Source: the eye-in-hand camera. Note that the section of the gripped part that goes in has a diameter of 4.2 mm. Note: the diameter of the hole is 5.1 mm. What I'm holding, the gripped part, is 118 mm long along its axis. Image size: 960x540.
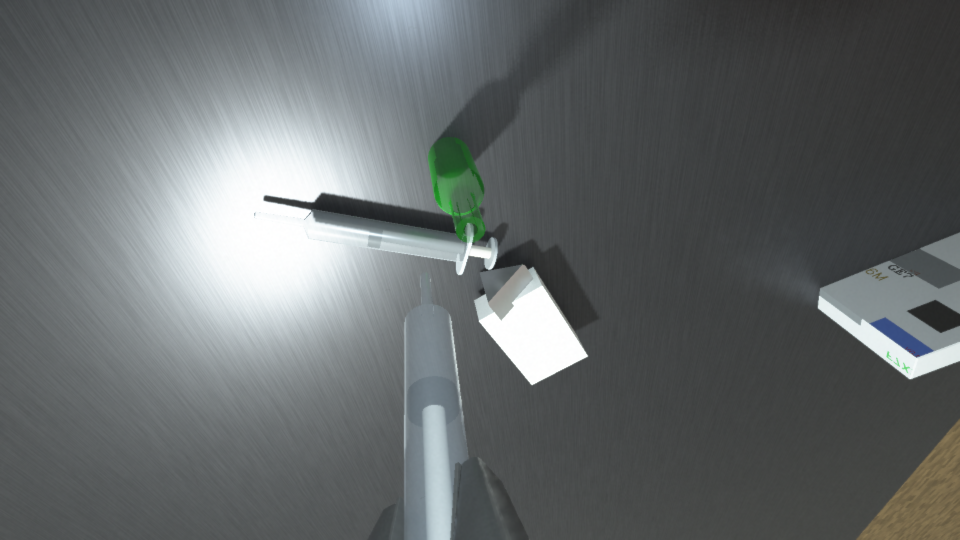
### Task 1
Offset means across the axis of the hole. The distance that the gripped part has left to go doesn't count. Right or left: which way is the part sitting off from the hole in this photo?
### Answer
left
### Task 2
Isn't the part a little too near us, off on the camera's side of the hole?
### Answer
No
